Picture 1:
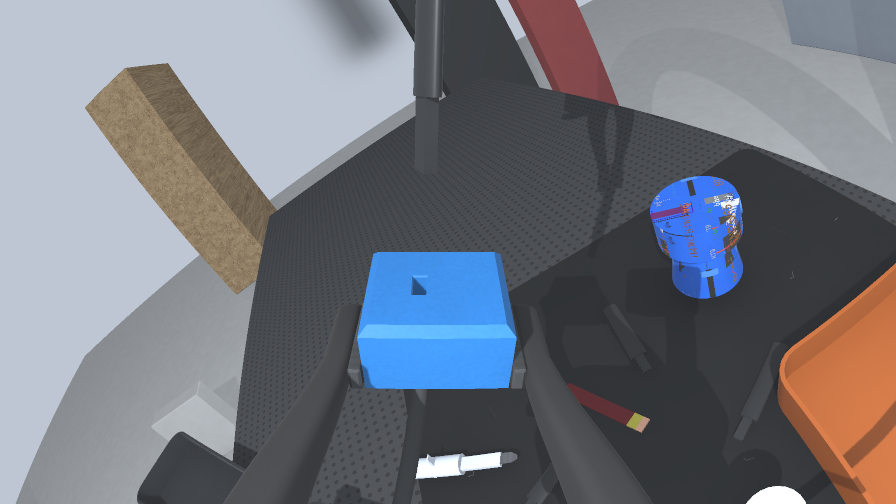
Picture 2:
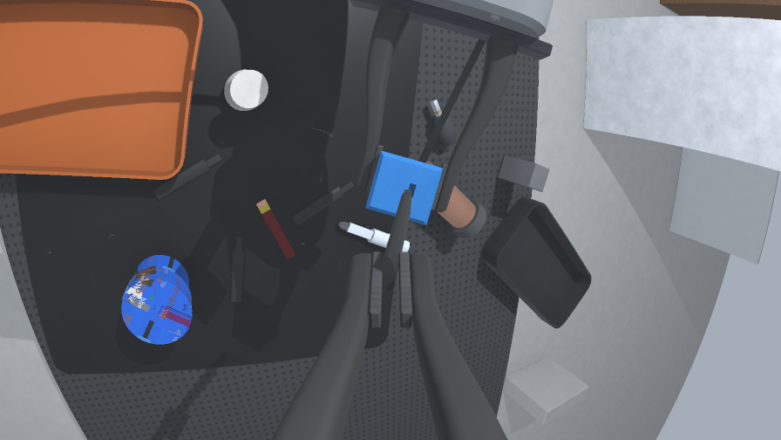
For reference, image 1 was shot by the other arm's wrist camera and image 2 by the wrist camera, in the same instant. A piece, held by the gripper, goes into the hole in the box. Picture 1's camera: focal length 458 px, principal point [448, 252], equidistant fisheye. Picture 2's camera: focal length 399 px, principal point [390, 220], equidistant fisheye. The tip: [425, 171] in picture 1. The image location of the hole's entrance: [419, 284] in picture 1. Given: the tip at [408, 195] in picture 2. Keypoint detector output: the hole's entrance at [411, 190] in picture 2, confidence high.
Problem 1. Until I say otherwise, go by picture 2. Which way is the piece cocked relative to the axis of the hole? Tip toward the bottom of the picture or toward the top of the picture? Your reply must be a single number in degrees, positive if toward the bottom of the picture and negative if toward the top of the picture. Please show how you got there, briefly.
Tip at [408, 195]
50 mm back along its center line: [393, 253]
If it were straight, that would be at [408, 216]
The difference has a component of 38.4 px toward the bottom of the picture
At about 3.78 px/mm, that's 38.4 / 3.78 = 10.2 mm
Its rear end leans asin(10.2 / 50) = 12° that way, so its tip points toward the top of the picture
Answer: -12

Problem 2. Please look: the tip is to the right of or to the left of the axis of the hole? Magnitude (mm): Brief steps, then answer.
Tip at [408, 195], hole at [411, 190]
Gap along the axis ≈ 24.2 mm
Pushed straight in, it lands at [408, 189]
Its miss has a component of 3.1 px to the left
Scale that way ≈ 2.27 px/mm
Offset = 3.1 / 2.27 = 1.4 mm
Answer: Left, 1.4 mm

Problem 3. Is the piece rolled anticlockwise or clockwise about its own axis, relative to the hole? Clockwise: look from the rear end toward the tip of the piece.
Anticlockwise

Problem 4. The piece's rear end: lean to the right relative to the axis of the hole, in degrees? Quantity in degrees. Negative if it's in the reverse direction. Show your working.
Tip at [408, 195]
50 mm back along its center line: [393, 253]
If it were straight, that would be at [408, 216]
The difference has a component of 14.8 px to the left
At about 3.85 px/mm, that's 14.8 / 3.85 = 3.8 mm
Its rear end leans asin(3.8 / 50) = 4° that way, so its tip points to the right
Answer: -4
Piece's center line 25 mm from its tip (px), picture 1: [429, 22]
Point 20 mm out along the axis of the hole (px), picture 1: [417, 193]
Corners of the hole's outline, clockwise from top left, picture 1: [413, 276], [426, 276], [426, 294], [412, 294]
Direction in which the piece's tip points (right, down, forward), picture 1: [-0.03, 0.93, 0.37]
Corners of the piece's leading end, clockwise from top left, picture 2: [404, 189], [410, 188], [411, 202], [405, 202]
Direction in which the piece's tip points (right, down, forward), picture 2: [0.12, -0.36, 0.93]
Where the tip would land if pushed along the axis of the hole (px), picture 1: [426, 284]

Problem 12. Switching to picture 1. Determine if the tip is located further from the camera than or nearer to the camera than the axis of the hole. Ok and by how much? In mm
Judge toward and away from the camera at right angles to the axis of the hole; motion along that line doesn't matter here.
Further, 0.1 mm
